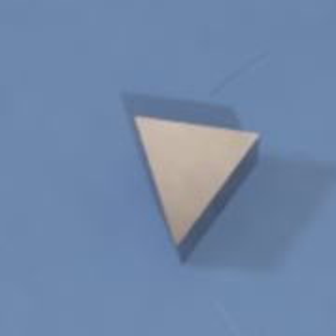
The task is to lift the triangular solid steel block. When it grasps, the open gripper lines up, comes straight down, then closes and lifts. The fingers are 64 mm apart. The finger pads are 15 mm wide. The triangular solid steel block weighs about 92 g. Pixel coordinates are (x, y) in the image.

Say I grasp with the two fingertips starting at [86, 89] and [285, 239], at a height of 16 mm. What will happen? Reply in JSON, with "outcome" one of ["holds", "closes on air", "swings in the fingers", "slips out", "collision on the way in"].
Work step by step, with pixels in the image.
Way in: clear.
The fingers overlap it by 9 mm from their tips.
Width at the pads: 27 mm
Once gripped, the pads press on it head-on.
Weight: about 92 g
Center of mass: [192, 178], 3 mm horizontally from the middle of where it's gripped
The pads can hold that.
Answer: {"outcome": "holds"}
